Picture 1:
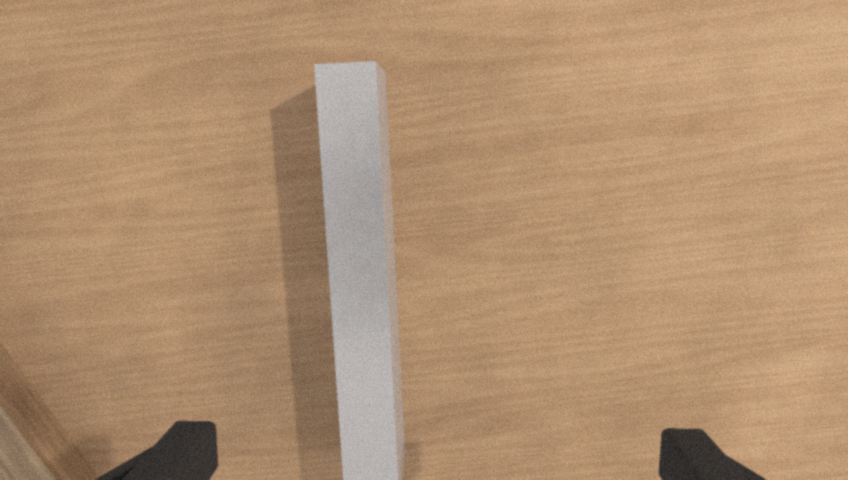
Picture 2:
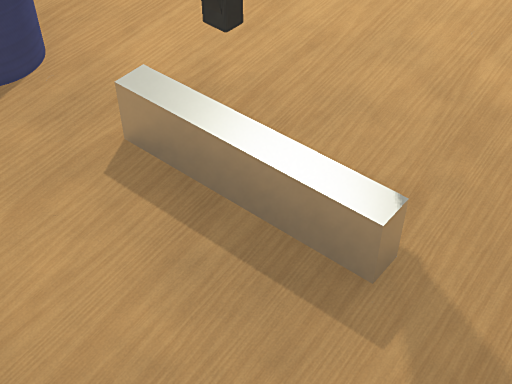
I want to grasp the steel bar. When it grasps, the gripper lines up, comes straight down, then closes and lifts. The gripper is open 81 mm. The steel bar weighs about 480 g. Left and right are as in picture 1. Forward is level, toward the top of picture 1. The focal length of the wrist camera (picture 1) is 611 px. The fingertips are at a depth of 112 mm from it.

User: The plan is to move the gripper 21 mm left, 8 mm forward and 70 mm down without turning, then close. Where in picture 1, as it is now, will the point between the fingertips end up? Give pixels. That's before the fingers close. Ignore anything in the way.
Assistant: (367, 301)

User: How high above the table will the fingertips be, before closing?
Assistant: 22 mm

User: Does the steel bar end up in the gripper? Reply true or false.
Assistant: true

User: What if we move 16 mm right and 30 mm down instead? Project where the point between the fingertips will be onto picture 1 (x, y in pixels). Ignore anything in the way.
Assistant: (506, 384)

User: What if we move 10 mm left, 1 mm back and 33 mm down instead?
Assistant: (394, 383)

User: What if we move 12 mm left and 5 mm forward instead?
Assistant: (368, 420)
